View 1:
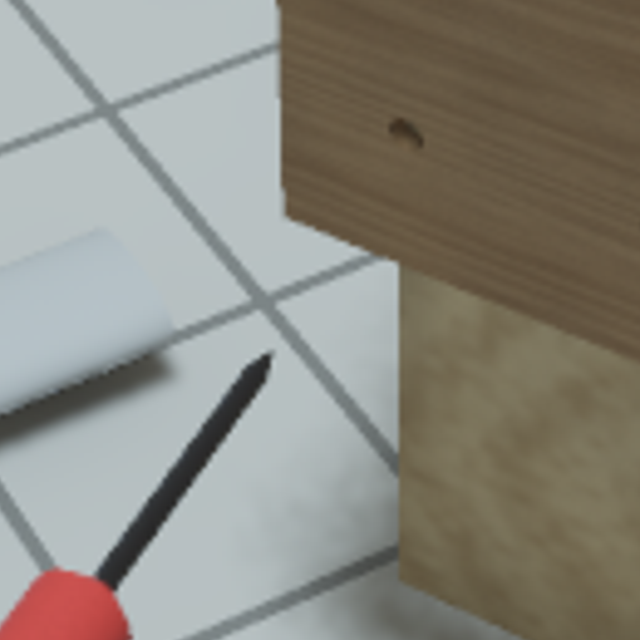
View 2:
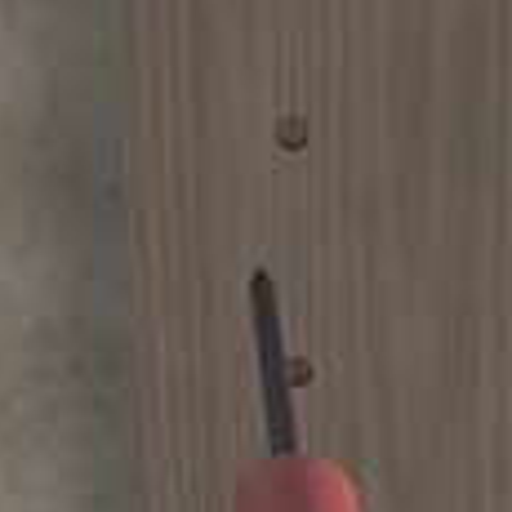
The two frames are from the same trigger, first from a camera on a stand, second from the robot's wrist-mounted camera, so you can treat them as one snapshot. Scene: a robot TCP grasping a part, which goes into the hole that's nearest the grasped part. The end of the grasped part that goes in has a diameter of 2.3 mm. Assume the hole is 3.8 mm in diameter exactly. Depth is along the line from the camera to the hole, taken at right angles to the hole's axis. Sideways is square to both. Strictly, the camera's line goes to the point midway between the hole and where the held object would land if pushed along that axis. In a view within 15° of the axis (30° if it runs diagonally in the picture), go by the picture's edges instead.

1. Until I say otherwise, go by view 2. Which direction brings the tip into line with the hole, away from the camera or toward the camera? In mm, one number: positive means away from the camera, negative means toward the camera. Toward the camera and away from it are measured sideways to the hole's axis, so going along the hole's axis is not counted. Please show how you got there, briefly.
View 2: tip at (259, 267), hole at (292, 132)
View 1: tip at (272, 351), hole at (406, 135)
Let g be the gap along the axis, d the offset away from view 2's camera, and s the offset to the right in view 2
s ≈ -2.6 mm
In view 2 it looks 11.7 mm out along the axis: 0.32 g + 0.95 d + 0.02 s = 11.7
In view 1 it looks 22.6 mm out along the axis: 0.75 g - 0.28 d - 0.6 s = 22.6
Solving: g = 29.0 mm, d = 2.6 mm
So: -2.6
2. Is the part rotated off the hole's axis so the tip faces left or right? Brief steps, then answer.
Tip at (259, 267)
30 mm back along its center line: (285, 455)
If it were straight, that would be at (249, 418)
The difference has a component of 37.3 px right
At about 12.97 px/mm, that's 37.3 / 12.97 = 2.9 mm
Its tail end leans asin(2.9 / 30) = 6° that way, so its tip points left
So: Left
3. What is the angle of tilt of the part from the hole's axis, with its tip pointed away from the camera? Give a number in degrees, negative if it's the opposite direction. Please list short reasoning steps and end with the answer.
If it were straight, the part would be seen about 22° from end-on
It's seen about 29° from end-on
Its tail end leans 29 - 22 = 7° away from the camera, so its tip points toward the camera
So: -7
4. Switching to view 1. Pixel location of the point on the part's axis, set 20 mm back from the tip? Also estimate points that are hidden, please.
(172, 489)
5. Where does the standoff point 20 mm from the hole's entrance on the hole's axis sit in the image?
(299, 258)
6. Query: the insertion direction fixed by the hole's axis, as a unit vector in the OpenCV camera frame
[0.57, -0.49, 0.66]
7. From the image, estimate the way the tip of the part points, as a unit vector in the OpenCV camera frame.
[0.48, -0.44, 0.76]
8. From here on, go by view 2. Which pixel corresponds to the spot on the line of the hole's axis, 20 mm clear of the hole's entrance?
(290, 203)
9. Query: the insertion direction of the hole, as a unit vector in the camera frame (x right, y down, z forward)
[-0.01, -0.56, 0.83]
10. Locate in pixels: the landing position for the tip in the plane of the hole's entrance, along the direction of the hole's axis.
(266, 157)
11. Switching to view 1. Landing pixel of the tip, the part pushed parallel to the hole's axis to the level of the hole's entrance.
(430, 165)
